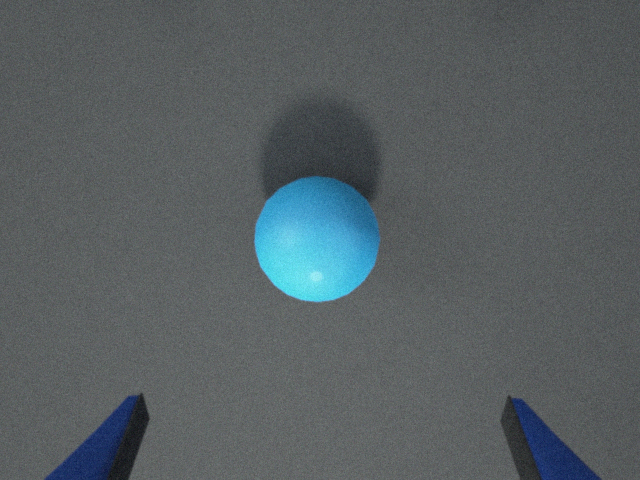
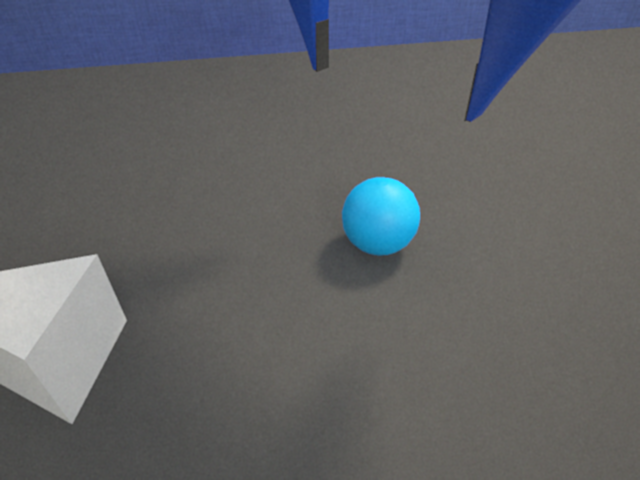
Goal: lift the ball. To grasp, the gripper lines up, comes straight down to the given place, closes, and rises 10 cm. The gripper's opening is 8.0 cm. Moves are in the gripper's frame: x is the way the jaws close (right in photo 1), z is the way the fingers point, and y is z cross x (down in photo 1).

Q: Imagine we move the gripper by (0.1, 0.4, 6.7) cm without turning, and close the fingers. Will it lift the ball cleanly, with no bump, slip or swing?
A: Yes
